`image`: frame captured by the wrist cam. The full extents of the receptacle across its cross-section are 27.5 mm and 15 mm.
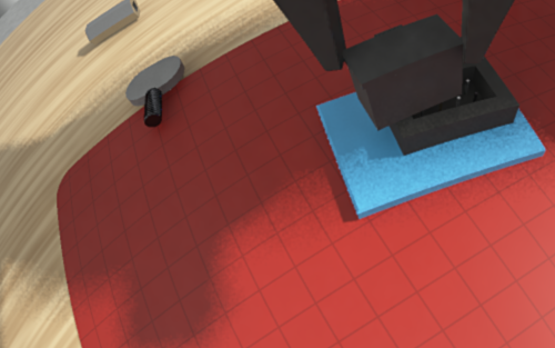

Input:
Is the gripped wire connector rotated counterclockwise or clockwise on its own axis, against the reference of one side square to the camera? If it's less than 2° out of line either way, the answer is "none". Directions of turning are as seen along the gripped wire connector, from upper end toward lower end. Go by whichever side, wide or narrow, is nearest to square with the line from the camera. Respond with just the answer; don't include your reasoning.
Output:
Counterclockwise
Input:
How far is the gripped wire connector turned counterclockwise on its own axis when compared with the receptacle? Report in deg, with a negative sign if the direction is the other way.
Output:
+5
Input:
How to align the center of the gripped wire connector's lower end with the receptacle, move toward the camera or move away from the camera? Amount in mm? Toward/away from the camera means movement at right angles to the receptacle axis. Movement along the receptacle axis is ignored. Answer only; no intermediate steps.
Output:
Away, 5 mm
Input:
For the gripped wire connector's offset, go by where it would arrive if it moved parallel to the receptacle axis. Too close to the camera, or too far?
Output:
Too close.
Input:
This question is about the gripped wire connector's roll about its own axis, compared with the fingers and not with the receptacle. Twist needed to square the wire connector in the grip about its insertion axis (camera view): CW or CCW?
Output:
CW
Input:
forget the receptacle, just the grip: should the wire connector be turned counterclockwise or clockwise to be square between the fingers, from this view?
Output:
clockwise
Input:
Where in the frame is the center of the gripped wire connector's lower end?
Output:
(409, 96)
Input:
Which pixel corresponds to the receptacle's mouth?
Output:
(446, 90)
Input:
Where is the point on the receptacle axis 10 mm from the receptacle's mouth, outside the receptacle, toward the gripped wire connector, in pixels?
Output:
(448, 67)
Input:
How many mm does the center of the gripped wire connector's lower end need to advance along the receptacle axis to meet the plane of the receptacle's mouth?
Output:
2 mm
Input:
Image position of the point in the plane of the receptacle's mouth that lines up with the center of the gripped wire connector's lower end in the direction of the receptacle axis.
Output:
(409, 99)
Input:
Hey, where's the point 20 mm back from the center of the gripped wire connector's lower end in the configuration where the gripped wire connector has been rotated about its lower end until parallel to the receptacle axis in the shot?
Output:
(409, 46)
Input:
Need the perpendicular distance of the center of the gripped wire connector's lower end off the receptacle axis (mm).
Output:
12 mm
